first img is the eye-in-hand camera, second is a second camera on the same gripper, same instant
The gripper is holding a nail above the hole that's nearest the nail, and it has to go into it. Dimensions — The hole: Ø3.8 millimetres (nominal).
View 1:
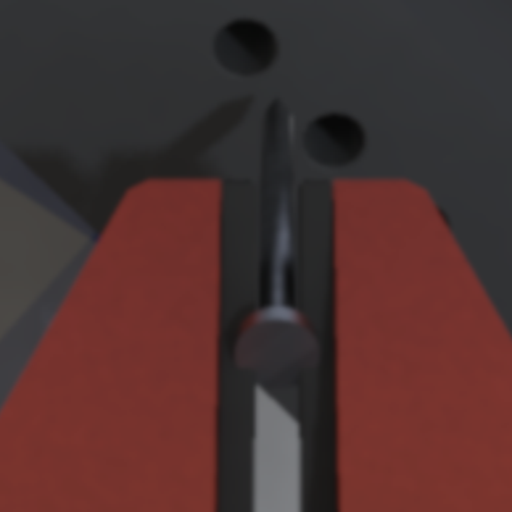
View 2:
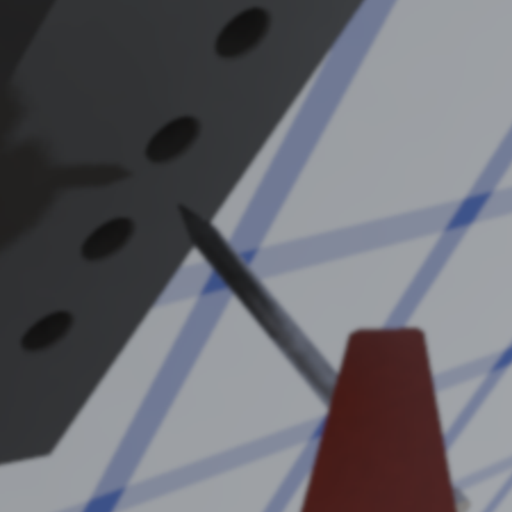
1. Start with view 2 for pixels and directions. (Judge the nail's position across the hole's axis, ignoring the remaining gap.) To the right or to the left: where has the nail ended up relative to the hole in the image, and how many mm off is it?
To the left, 2 mm
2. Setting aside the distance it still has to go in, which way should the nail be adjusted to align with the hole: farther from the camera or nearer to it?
Nearer
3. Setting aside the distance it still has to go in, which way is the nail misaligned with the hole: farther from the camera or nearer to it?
Farther
